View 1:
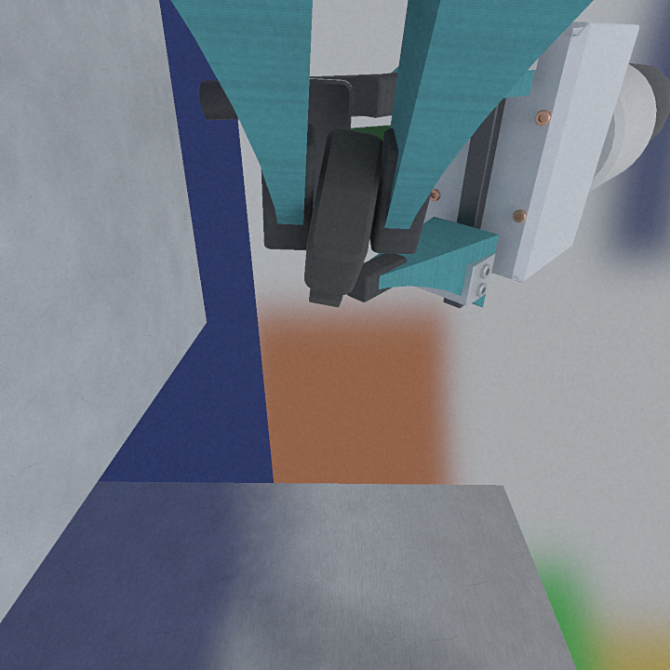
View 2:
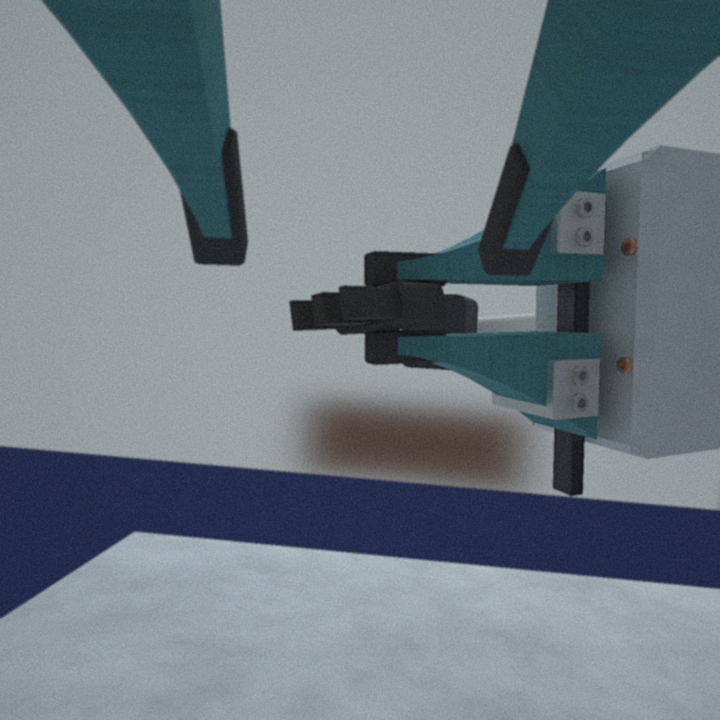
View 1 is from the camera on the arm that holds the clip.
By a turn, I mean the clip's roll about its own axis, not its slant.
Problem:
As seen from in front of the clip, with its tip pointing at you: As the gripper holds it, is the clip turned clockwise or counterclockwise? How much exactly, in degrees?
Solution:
Counterclockwise, 9°

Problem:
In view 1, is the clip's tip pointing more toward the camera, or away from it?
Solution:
Away

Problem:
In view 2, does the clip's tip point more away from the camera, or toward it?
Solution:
Toward

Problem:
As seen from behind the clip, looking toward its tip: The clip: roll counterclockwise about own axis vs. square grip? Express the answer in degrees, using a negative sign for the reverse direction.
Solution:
-9
